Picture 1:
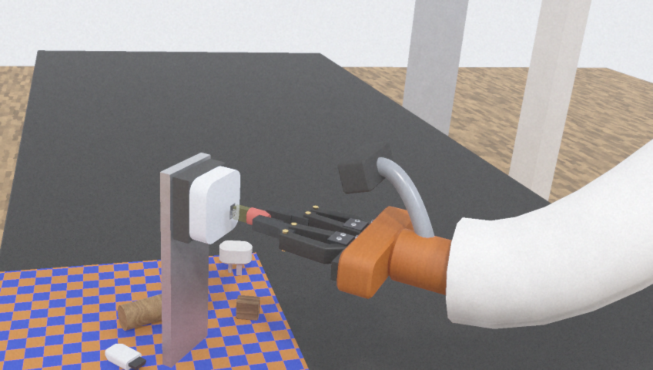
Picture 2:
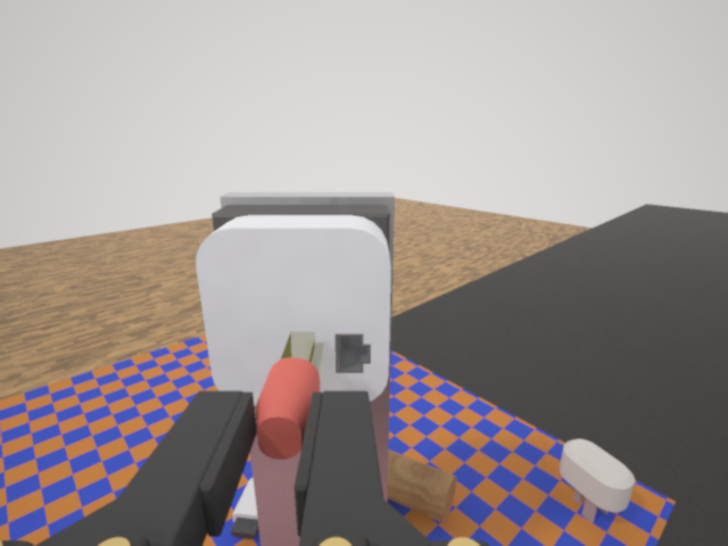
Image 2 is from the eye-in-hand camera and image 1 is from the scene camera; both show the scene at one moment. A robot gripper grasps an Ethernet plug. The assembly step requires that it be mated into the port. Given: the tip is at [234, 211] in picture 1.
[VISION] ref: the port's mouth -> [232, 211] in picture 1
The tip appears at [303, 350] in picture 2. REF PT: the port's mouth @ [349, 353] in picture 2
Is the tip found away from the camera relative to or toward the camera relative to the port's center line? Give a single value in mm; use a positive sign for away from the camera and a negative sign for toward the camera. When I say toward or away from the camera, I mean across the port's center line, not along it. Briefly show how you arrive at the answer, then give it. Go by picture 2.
Picture 2: tip at [303, 350], port at [349, 353]
Picture 1: tip at [234, 211], port at [232, 211]
Let g be the gap along the axis, d the offset away from picture 2's camera, and s the offset to the right in picture 2
s ≈ -12.9 mm
In picture 2 it looks -0.2 mm out along the axis: 0.51 g + 0.85 d + 0.09 s = -0.2
In picture 1 it looks 1.8 mm out along the axis: 0.88 g + 0.15 d + 0.45 s = 1.8
Solving: g = 9.4 mm, d = -4.5 mm
=> -4.5
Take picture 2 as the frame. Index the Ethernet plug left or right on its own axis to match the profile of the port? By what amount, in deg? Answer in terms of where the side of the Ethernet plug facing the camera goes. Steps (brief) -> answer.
Across its tip, its midline runs from [287, 349] to [320, 350]
Matched to the port, that would run from [287, 350] to [320, 350]
So it's rolled about 2° right
=> left, 2°
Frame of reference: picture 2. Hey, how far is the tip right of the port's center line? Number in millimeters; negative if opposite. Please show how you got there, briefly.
Tip at [303, 350], port at [349, 353]
Gap along the axis ≈ 9.3 mm
Pushed straight in, it lands at [308, 334]
Its miss has a component of 43.7 px left
Scale that way ≈ 3.4 px/mm
Offset = 43.7 / 3.4 = 12.9 mm
=> -12.9
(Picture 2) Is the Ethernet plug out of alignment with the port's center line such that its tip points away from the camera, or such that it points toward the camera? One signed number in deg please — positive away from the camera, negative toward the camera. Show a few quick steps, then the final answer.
If it were straight, the Ethernet plug would be seen about 31° from end-on
It's seen about 31° from end-on
Its rear end leans 31 - 31 = 0°
=> 0
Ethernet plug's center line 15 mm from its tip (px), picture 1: [249, 215]
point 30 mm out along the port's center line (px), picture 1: [262, 219]
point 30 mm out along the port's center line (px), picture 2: [344, 422]
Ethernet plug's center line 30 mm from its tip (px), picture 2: [282, 426]
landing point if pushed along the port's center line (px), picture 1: [225, 209]
